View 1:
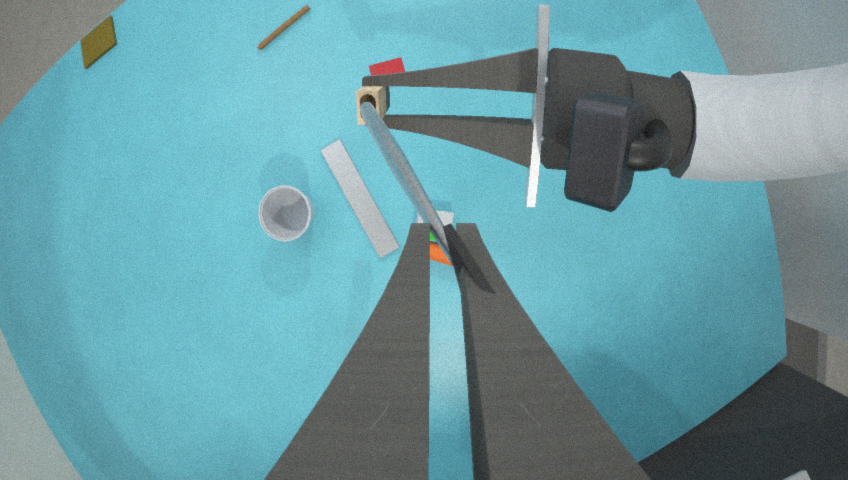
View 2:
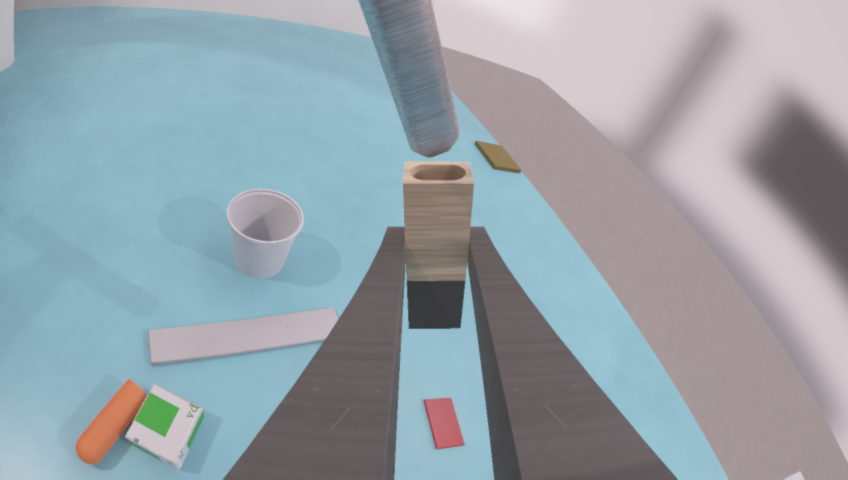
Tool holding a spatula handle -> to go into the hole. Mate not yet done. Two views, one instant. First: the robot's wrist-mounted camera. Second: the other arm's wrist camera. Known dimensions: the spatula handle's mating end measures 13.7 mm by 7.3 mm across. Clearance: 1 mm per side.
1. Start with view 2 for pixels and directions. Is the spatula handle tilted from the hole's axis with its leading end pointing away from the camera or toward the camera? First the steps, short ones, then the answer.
If it were straight, the spatula handle would be seen about 64° from end-on
It's seen about 44° from end-on
Its tail end leans 64 - 44 = 20° toward the camera, so its leading end points away from the camera
So: away
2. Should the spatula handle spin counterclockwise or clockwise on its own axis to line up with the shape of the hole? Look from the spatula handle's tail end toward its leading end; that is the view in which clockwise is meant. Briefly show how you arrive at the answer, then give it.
Across its leading end, its midline runs from (423, 154) to (451, 143)
Matched to the hole, that would run from (422, 151) to (452, 146)
So it's rolled about 15° counterclockwise
So: clockwise
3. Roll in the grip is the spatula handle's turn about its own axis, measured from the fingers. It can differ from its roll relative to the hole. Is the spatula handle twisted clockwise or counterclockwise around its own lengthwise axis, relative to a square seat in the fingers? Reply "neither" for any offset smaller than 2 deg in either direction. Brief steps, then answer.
Across its leading end, its midline runs from (423, 154) to (451, 143)
Square in the fingers, that would run from (422, 152) to (452, 146)
So it's rolled about 13° counterclockwise
So: counterclockwise
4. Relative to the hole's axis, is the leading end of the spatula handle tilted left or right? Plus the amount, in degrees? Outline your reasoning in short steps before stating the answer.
Leading end at (437, 149)
30 mm back along its center line: (412, 57)
If it were straight, that would be at (439, 38)
The difference has a component of 25.4 px left
At about 4.43 px/mm, that's 25.4 / 4.43 = 5.7 mm
Its tail end leans asin(5.7 / 30) = 11° that way, so its leading end points right
So: right, 11 deg
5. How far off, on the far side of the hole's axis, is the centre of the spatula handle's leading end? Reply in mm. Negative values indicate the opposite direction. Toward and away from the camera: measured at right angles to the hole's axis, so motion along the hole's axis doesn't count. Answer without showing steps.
-0.5
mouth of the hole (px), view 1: (367, 107)
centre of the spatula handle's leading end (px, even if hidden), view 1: (366, 110)
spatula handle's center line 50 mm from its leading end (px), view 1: (391, 151)
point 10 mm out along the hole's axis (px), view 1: (365, 111)
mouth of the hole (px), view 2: (437, 172)
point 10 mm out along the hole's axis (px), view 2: (438, 139)
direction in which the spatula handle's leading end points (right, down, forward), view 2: [0.20, 0.50, 0.84]
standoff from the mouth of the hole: 7.4 mm
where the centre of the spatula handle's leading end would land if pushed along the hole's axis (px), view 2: (436, 172)
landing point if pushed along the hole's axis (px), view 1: (368, 108)
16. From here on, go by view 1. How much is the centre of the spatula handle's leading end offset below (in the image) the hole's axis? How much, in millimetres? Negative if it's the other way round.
0.3
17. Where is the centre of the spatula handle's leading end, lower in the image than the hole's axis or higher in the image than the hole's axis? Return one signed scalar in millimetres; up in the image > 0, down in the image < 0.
-0.3
